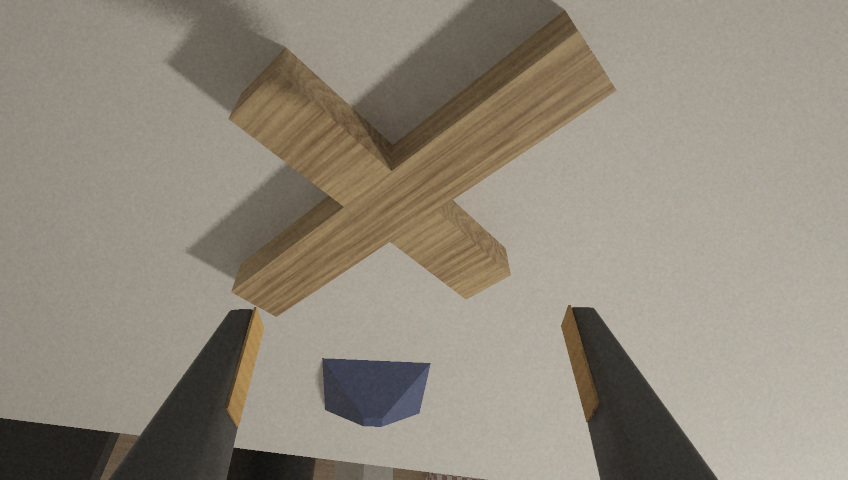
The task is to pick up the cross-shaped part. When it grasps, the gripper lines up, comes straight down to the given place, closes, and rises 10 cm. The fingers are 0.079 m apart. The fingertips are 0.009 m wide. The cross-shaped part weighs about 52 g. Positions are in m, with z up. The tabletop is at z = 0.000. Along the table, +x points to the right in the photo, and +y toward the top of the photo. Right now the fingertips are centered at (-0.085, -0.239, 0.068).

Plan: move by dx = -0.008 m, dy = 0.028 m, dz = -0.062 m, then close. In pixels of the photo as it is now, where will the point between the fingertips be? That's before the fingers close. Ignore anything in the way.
(386, 99)

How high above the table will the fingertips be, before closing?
0.006 m

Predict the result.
A finger hits the cross-shaped part on the way in.

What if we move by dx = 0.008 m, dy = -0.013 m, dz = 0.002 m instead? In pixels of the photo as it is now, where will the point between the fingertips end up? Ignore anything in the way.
(442, 350)

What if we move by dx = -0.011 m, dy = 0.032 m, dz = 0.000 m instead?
(358, 227)
